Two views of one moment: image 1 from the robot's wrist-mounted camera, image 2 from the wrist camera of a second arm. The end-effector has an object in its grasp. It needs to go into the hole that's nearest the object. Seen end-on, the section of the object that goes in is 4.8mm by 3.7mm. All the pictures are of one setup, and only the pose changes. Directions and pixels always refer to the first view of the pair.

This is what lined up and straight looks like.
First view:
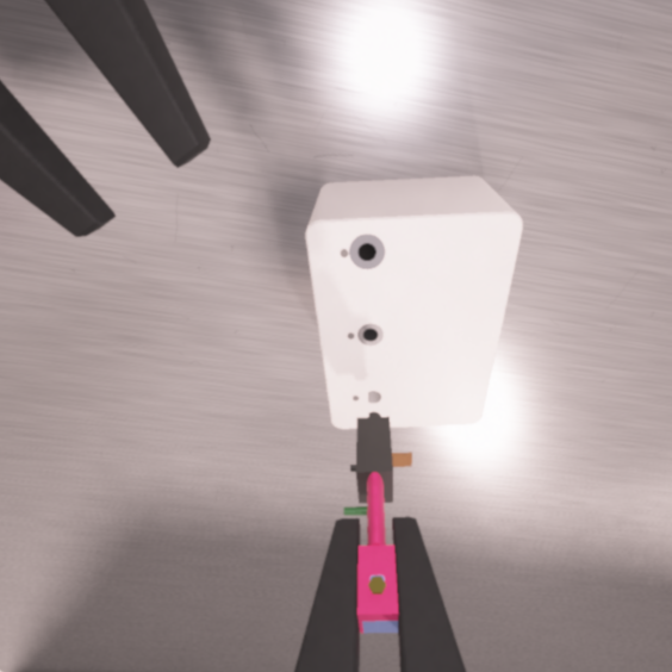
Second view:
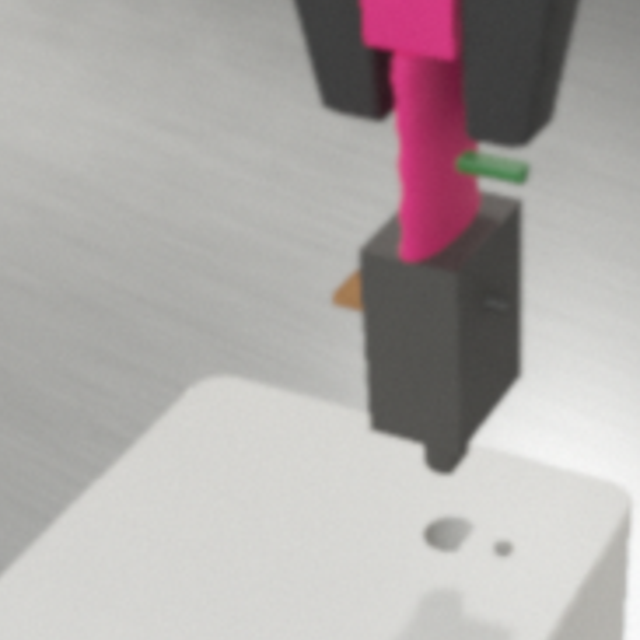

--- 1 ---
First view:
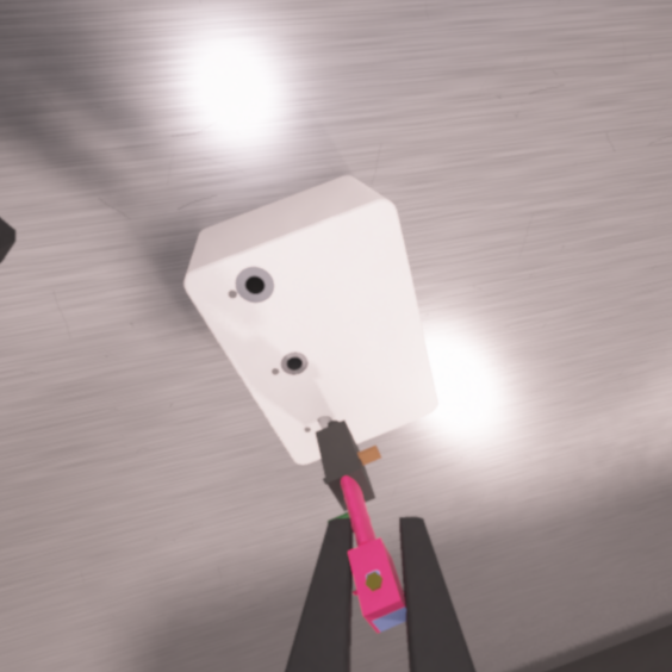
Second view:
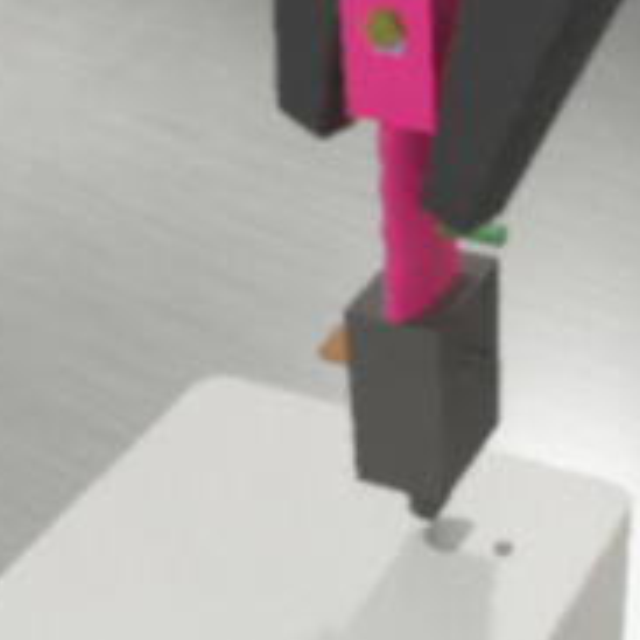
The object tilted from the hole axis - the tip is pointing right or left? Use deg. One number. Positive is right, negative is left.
0
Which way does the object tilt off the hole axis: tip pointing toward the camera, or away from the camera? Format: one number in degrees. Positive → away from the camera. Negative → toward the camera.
0
